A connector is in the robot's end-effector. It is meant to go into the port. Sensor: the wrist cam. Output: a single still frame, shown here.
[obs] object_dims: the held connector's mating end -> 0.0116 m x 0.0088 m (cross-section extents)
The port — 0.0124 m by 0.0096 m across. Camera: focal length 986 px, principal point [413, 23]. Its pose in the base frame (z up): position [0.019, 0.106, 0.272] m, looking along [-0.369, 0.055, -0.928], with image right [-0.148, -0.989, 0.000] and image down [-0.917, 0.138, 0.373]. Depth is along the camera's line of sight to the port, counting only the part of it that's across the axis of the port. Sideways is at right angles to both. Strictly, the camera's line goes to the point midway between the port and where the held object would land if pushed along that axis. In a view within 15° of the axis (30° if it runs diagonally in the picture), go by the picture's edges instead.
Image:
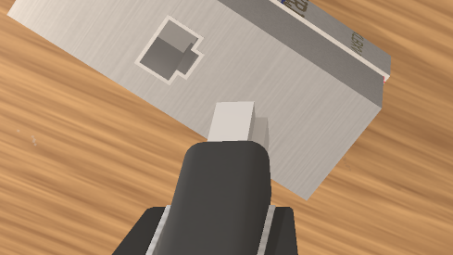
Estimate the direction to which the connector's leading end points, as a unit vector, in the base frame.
[0.05, 0.05, -1.00]
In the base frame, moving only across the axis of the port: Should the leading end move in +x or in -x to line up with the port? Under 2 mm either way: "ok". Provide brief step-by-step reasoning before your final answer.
Move right ≈ -18.5 mm, along [-0.57, -0.82, 0.00]
Move away from the camera ≈ 9.7 mm, along [-0.82, 0.57, 0.00]
x: -18.5 × -0.57 + 9.7 × -0.82 = 2.6 mm
Answer: +x
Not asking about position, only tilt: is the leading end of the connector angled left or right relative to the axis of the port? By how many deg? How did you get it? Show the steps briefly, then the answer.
Leading end at [237, 129]
30 mm back along its center line: [218, 229]
If it were straight, that would be at [205, 222]
The difference has a component of 14.6 px right
At about 6.58 px/mm, that's 14.6 / 6.58 = 2.2 mm
Its back end leans asin(2.2 / 30) = 4° that way, so its leading end points left
Answer: left, 4°
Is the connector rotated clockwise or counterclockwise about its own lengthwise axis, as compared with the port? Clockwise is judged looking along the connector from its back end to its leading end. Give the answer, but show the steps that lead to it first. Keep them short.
Across its leading end, its midline runs from [213, 130] to [262, 128]
Matched to the port, that would run from [216, 117] to [258, 141]
So it's rolled about 37° counterclockwise
Answer: counterclockwise
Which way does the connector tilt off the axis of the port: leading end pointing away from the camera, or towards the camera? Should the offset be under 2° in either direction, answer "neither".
neither
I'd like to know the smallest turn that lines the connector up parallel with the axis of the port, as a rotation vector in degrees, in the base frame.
[-3, 3, 0]
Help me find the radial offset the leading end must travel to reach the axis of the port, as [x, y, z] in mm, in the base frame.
[2.7, 20.8, 0.0]
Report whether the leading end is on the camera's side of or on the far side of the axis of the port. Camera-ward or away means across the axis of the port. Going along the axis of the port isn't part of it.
camera's side
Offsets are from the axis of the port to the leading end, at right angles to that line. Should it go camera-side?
No.
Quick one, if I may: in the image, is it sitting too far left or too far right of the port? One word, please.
right
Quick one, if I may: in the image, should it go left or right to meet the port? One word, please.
left
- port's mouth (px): [168, 50]
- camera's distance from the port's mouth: 21.9 cm
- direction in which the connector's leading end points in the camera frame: [-0.06, -0.41, 0.91]
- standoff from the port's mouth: 36.7 mm
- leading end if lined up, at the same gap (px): [122, 131]
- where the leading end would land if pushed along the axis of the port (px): [266, 48]
